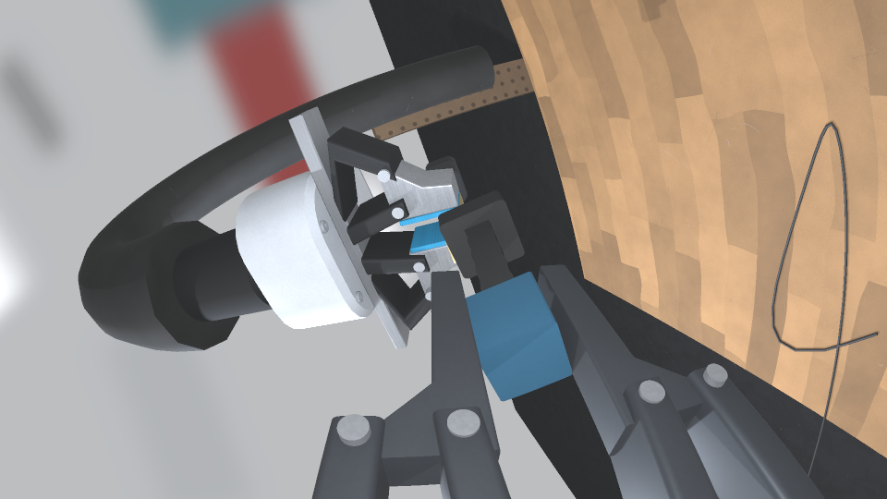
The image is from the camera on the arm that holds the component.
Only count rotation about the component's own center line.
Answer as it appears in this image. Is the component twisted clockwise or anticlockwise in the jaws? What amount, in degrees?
24° anticlockwise
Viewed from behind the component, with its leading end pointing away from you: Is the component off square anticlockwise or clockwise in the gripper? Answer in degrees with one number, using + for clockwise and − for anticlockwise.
-24
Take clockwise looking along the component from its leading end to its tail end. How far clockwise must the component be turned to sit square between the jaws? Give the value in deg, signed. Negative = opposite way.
-24
